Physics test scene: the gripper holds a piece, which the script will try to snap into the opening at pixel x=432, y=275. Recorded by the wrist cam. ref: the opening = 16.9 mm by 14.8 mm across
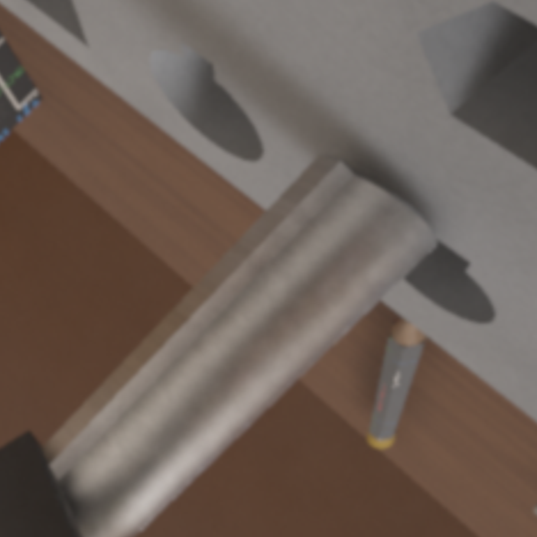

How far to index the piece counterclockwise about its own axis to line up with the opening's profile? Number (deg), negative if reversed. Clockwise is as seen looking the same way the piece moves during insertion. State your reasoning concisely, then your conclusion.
Across its leading end, its midline runs from [341, 163] to [420, 243]
Matched to the opening, that would run from [383, 182] to [380, 223]
So it's rolled about 40° counterclockwise
So: -40
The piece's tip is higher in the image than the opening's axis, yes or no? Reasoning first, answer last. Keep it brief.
Leading end at [381, 204], opening at [432, 275]
Gap along the axis ≈ 1.0 mm
Pushed straight in, it lands at [389, 197]
Its miss has a component of 89.0 px up in the image
Scale that way ≈ 9.97 px/mm
Offset = 89.0 / 9.97 = 8.9 mm
So: Yes
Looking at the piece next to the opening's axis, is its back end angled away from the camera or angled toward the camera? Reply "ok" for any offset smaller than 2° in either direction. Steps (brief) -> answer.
If it were straight, the piece would be seen about 71° from end-on
It's seen about 77° from end-on
Its back end leans 77 - 71 = 6° away from the camera, so its leading end points toward the camera
So: Away
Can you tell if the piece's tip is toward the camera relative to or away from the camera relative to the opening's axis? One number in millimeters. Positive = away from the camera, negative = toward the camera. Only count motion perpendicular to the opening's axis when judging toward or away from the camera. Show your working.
Leading end at [381, 204], opening at [432, 275]
Gap along the axis ≈ 1.0 mm
Pushed straight in, it lands at [389, 197]
Its miss has a component of 33.7 px toward the camera
Scale that way ≈ 3.48 px/mm
Offset = 33.7 / 3.48 = 9.7 mm
So: -9.7
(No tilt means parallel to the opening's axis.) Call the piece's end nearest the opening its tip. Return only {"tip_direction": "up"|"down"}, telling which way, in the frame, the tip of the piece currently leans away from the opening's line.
{"tip_direction": "up"}
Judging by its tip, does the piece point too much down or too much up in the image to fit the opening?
up
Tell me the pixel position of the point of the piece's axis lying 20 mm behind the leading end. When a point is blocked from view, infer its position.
[236, 350]
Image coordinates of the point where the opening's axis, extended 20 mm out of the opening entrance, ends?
[282, 397]
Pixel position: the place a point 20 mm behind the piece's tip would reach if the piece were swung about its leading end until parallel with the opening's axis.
[224, 337]
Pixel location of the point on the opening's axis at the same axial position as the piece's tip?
[425, 281]
